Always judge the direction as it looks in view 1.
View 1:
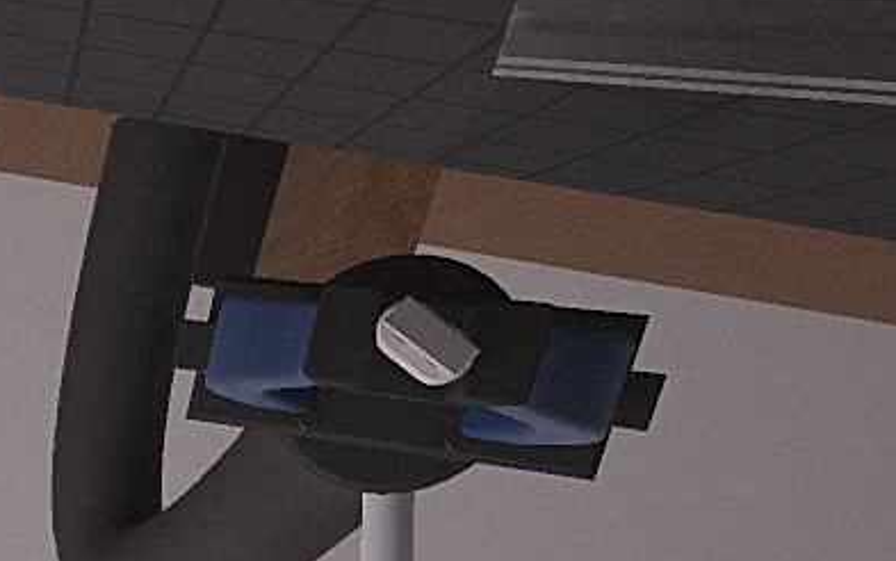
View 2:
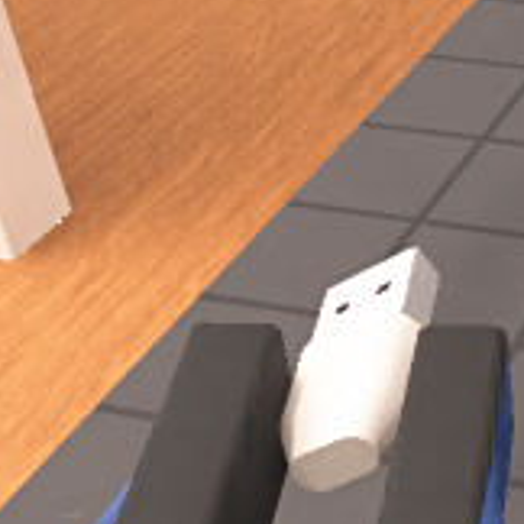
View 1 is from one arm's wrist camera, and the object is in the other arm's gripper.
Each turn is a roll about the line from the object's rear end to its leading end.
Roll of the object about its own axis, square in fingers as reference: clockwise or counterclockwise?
Clockwise

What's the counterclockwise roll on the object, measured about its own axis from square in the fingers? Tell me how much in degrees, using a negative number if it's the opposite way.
-30

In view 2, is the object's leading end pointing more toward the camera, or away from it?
Away
